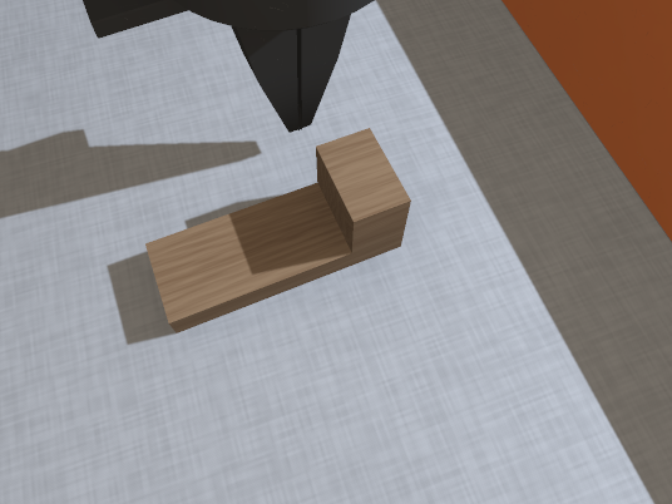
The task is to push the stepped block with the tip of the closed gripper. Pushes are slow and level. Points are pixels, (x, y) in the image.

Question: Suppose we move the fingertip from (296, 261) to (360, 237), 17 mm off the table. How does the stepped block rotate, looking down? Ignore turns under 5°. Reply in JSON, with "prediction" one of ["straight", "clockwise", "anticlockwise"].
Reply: {"prediction": "anticlockwise"}
